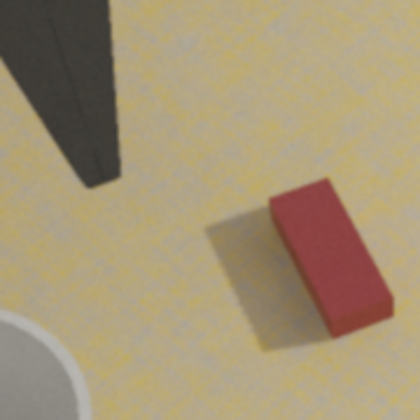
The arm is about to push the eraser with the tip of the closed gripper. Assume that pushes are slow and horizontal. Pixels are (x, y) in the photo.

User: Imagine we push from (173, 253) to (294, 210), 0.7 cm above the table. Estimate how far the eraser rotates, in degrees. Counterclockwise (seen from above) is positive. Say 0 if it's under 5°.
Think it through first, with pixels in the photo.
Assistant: In the photo, it goes mostly right.
The center of mass is at (330, 256).
The push's line passes above the center of mass.
Pushing right, above the center of mass, turns it clockwise.
Answer: -21
